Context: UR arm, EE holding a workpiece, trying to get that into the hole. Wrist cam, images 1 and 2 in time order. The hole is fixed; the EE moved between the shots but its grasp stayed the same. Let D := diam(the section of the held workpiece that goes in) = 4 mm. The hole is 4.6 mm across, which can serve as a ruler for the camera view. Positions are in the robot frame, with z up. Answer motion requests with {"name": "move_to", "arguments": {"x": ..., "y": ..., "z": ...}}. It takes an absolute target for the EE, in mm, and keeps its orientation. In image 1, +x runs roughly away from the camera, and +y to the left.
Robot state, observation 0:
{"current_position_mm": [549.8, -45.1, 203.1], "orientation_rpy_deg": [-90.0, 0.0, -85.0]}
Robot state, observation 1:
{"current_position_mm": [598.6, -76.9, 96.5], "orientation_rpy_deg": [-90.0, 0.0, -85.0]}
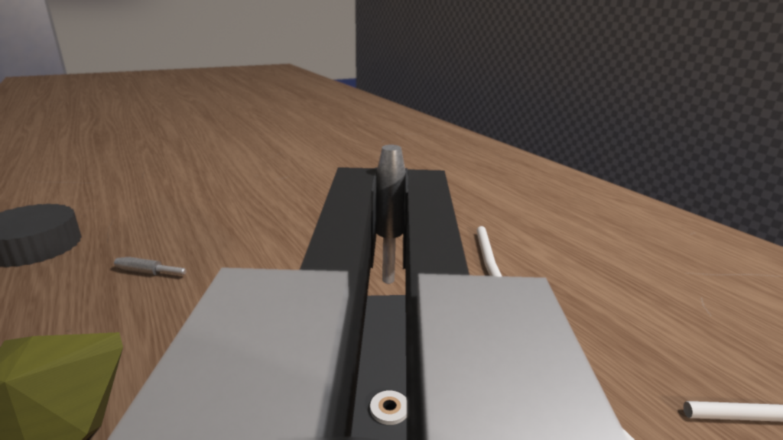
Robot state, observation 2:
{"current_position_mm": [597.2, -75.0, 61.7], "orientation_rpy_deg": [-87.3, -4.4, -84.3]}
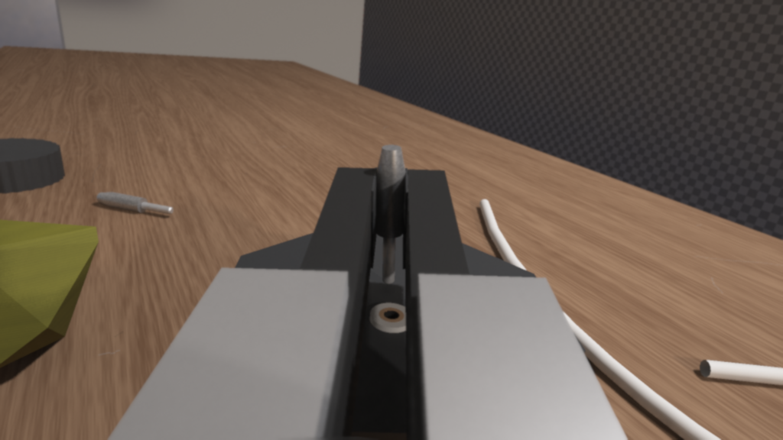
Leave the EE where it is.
{"name": "move_to", "arguments": {"x": 597.2, "y": -75.0, "z": 61.7}}
